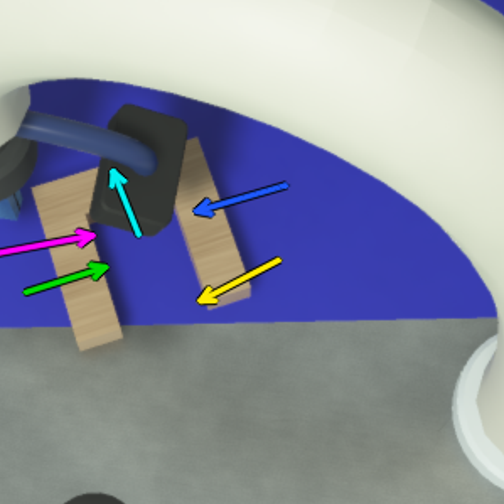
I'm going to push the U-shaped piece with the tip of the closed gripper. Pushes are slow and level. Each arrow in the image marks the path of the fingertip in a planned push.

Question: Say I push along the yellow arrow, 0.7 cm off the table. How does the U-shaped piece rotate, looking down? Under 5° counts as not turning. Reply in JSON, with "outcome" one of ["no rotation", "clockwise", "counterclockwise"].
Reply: {"outcome": "clockwise"}
